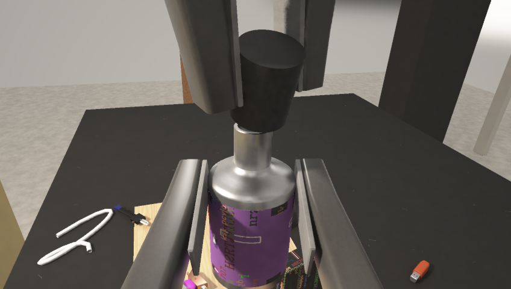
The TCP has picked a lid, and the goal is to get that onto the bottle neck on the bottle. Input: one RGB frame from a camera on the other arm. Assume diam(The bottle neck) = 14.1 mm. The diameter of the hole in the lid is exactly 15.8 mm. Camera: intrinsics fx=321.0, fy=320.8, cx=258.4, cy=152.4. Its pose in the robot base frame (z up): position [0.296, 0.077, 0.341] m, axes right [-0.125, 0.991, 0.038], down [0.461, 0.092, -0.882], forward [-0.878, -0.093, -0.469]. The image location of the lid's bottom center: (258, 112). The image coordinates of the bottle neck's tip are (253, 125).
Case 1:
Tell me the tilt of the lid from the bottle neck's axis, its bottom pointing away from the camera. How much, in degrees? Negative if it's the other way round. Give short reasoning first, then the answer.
If it were straight, the lid would be seen about 69° from end-on
It's seen about 49° from end-on
Its top leans 69 - 49 = 20° nearer to the camera, so its bottom points further from the camera
So: 20

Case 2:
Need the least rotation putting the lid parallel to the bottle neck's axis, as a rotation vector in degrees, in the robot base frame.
[9, -20, 0]

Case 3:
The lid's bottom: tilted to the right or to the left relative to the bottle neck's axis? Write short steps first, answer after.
Bottom at (258, 112)
20 mm back along its center line: (268, 61)
If it were straight, that would be at (261, 52)
The difference has a component of 7.7 px to the right
At about 3.29 px/mm, that's 7.7 / 3.29 = 2.3 mm
Its top leans asin(2.3 / 20) = 7° that way, so its bottom points to the left
So: Left

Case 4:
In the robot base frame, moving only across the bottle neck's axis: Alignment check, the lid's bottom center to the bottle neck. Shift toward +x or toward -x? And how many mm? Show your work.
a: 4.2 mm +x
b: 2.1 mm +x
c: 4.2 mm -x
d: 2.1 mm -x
Move to the right ≈ -1.6 mm, along [-0.12, 0.99, 0.00]
Move further from the camera ≈ 2.3 mm, along [-0.99, -0.12, 0.00]
x: -1.6 × -0.12 + 2.3 × -0.99 = -2.1 mm
So: d

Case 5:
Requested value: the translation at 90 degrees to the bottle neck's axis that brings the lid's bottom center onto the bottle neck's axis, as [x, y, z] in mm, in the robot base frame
[-2.1, -1.8, 0.0]

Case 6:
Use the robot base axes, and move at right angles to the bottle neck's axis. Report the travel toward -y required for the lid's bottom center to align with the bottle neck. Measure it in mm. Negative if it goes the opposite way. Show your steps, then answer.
Move to the right ≈ -1.6 mm, along [-0.12, 0.99, 0.00]
Move further from the camera ≈ 2.3 mm, along [-0.99, -0.12, 0.00]
y: -1.6 × 0.99 + 2.3 × -0.12 = -1.9 mm
So: 1.9

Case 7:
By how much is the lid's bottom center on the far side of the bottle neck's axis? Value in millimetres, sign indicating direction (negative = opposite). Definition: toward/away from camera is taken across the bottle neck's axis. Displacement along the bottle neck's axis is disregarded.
-2.3

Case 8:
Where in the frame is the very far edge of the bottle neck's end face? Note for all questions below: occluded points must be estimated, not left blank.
(254, 118)

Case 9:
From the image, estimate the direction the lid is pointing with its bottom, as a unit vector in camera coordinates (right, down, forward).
[-0.15, 0.65, 0.74]

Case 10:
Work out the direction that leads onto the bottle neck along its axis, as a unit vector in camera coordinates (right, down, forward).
[-0.04, 0.88, 0.47]

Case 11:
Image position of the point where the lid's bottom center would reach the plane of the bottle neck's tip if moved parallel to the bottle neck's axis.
(257, 128)
